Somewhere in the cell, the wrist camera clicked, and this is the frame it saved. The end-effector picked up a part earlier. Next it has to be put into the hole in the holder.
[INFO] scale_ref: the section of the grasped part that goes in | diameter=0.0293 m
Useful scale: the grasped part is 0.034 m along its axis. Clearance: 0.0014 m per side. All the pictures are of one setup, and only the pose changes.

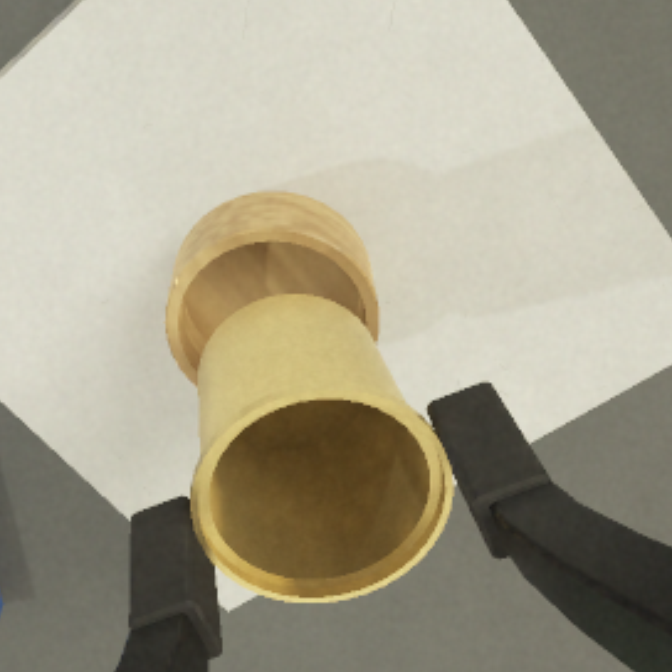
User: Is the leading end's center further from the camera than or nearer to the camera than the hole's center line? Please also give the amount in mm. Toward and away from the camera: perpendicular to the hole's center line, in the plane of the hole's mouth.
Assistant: further, 2 mm

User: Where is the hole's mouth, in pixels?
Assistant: (271, 326)

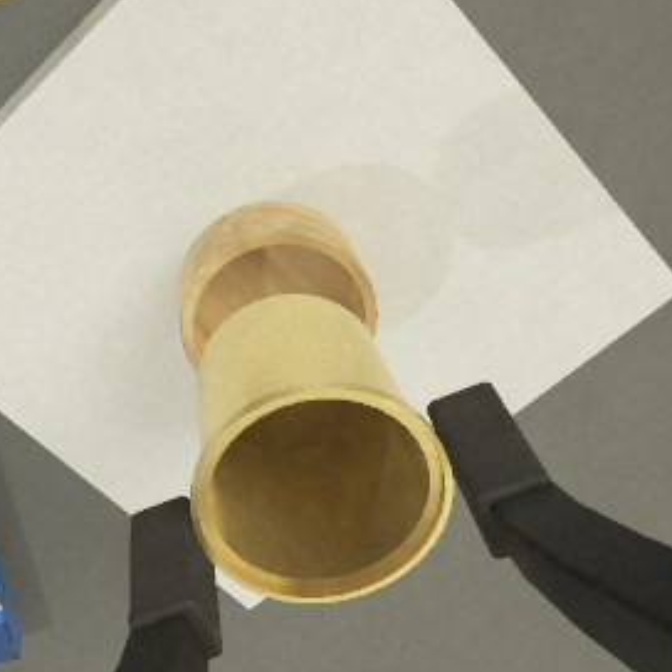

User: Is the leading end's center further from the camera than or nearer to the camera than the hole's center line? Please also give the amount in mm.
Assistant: nearer, 4 mm

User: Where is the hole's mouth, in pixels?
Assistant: (279, 324)

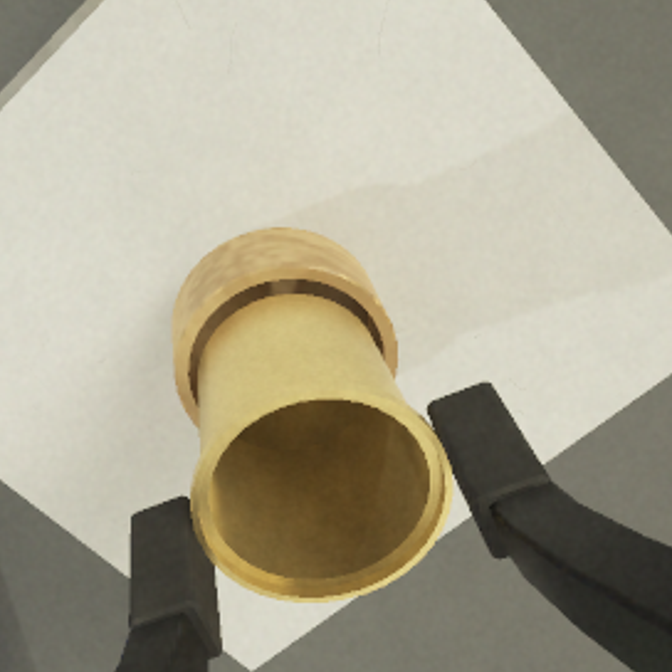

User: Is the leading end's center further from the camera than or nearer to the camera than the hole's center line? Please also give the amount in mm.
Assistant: 0 mm

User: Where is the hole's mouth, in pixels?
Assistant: (286, 368)

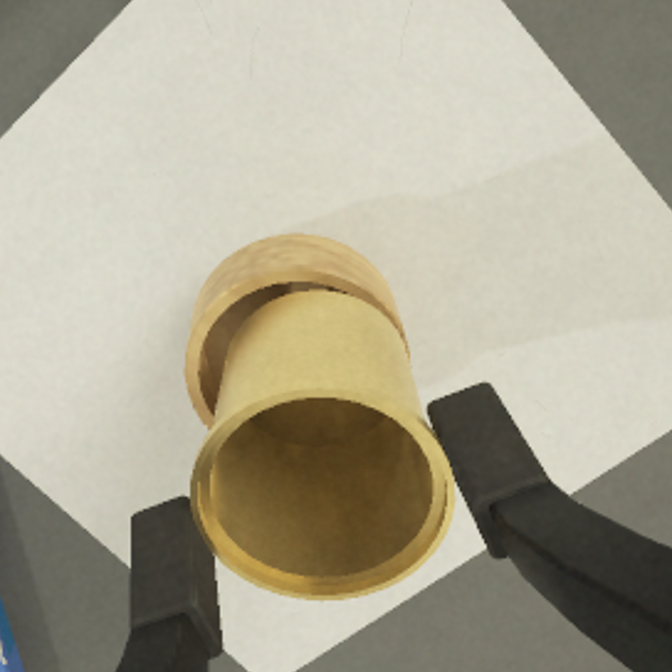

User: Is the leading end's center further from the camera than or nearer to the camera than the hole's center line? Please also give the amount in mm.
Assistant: nearer, 1 mm

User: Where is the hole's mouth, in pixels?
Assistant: (296, 373)

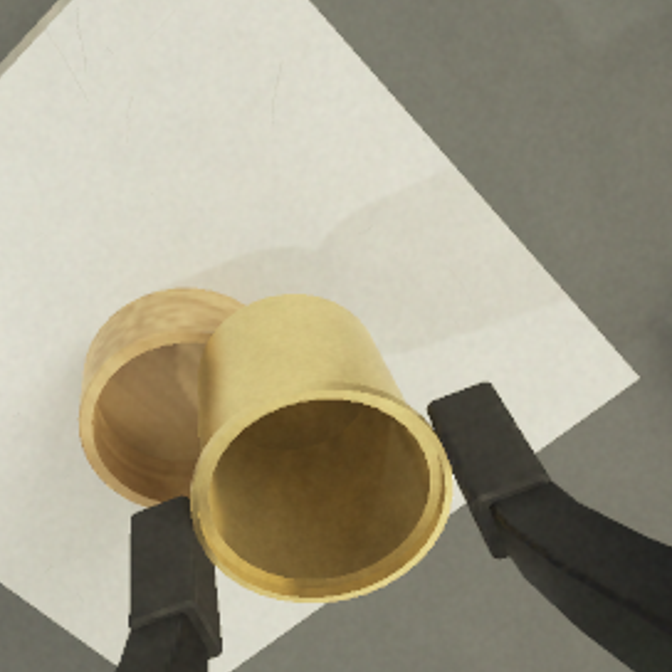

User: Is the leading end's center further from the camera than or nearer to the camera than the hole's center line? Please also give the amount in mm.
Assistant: nearer, 8 mm

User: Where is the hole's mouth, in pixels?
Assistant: (187, 427)

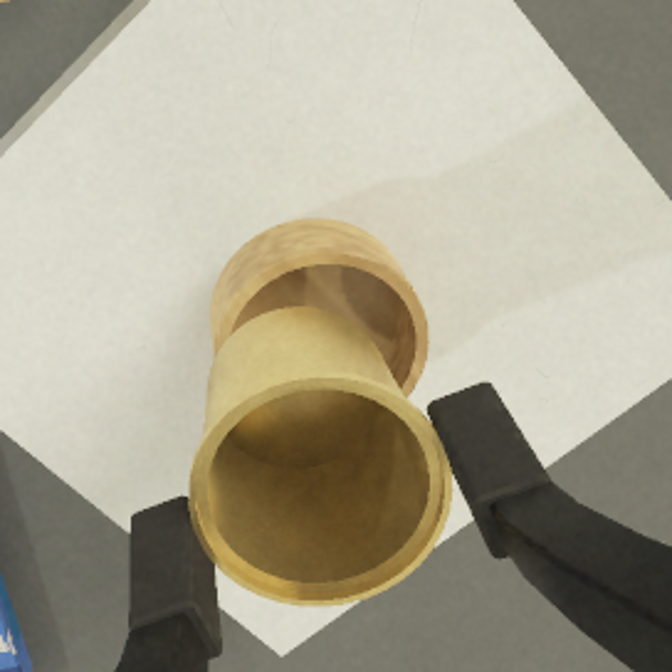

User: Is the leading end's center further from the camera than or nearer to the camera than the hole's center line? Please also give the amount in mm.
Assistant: 0 mm

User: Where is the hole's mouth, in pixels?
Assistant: (321, 351)

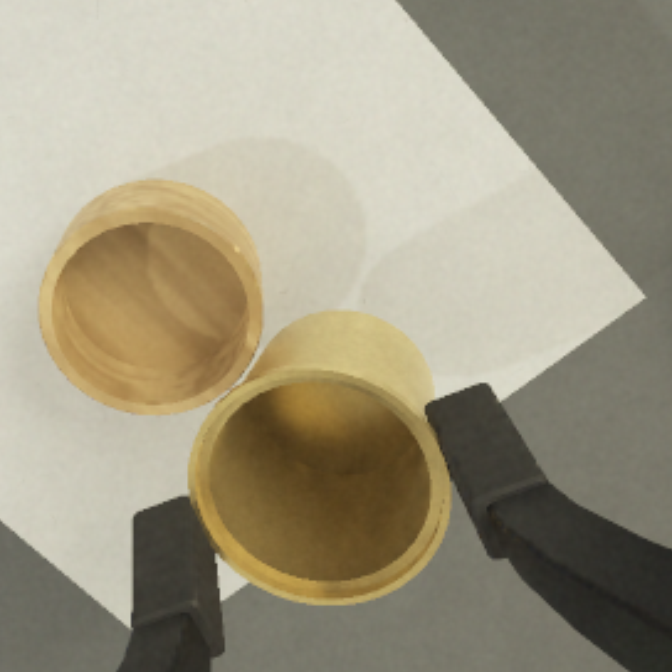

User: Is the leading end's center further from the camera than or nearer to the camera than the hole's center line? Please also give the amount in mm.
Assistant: further, 13 mm

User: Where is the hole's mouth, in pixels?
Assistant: (149, 317)

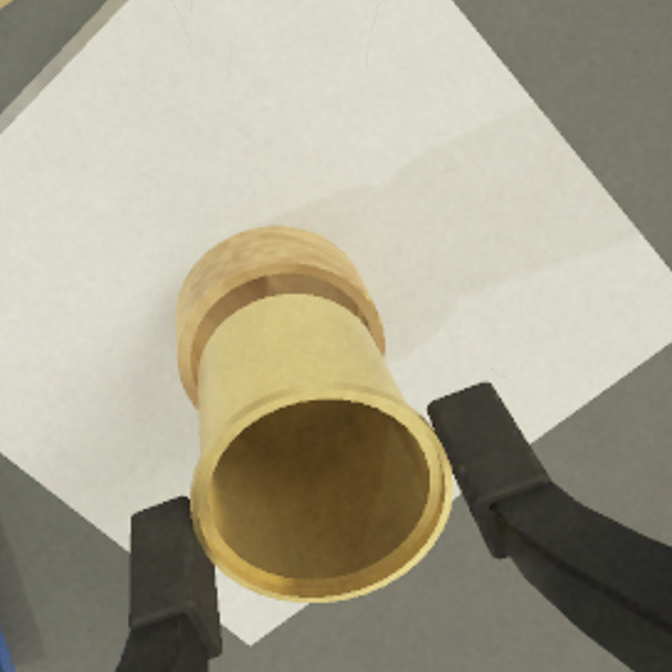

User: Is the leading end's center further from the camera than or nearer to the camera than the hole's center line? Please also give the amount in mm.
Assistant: nearer, 4 mm

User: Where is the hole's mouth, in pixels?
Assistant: (281, 357)
